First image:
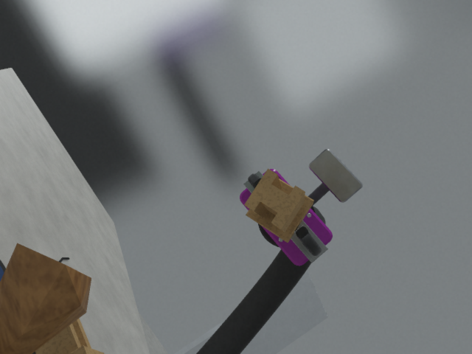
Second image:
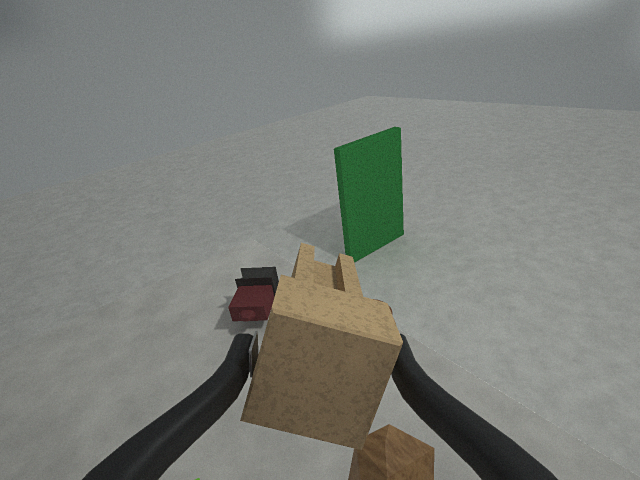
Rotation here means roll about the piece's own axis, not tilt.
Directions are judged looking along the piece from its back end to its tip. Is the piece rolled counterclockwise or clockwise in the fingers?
Clockwise
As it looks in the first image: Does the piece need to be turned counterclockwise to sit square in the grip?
No
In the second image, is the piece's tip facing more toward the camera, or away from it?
Away
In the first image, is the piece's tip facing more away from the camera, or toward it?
Toward
